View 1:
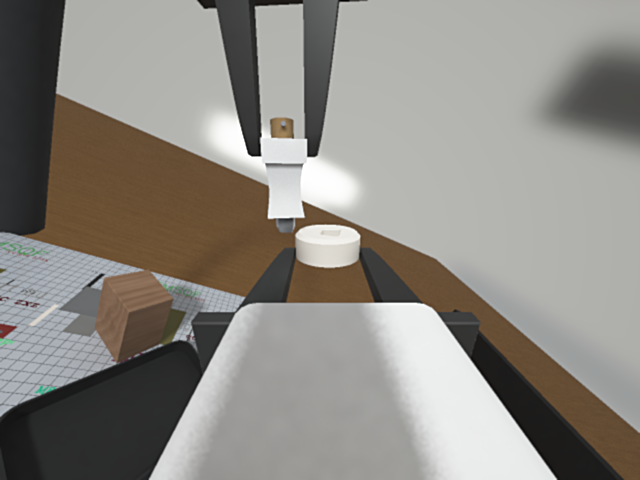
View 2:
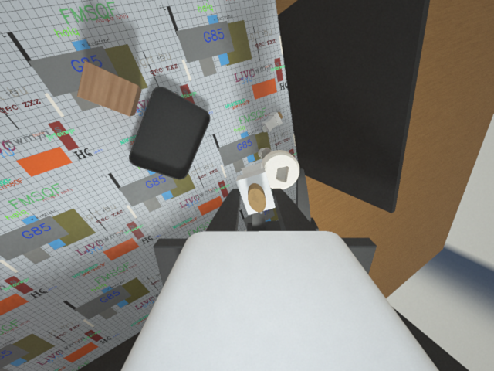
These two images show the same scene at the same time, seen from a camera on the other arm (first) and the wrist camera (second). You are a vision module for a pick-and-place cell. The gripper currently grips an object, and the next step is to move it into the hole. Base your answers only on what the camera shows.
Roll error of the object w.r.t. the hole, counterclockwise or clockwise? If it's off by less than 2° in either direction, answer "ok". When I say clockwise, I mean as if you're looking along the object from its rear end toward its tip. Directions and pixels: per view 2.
Counterclockwise
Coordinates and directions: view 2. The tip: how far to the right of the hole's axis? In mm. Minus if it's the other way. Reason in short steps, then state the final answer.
Tip at [254, 174], hole at [282, 174]
Gap along the axis ≈ 0.2 mm
Pushed straight in, it lands at [254, 174]
Its miss has a component of 26.0 px left
Scale that way ≈ 0.95 px/mm
Offset = 26.0 / 0.95 = 27.4 mm
So: -27.4
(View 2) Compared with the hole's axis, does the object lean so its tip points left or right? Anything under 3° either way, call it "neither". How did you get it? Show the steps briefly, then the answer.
Tip at [254, 174]
50 mm back along its center line: [256, 193]
If it were straight, that would be at [256, 193]
The difference has a component of 0.2 px left
At about 1.24 px/mm, that's 0.2 / 1.24 = 0.2 mm
Its rear end leans asin(0.2 / 50) = 0° that way
So: neither
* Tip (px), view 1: [285, 230]
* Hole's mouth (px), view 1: [330, 232]
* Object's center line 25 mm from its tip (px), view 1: [284, 190]
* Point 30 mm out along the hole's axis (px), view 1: [331, 183]
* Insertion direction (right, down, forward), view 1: [-0.01, 0.96, 0.29]
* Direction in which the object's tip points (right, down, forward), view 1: [-0.01, 0.96, 0.29]
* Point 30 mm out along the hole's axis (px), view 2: [287, 184]
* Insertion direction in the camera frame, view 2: [0.01, -0.36, 0.93]
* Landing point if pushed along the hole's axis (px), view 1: [285, 230]
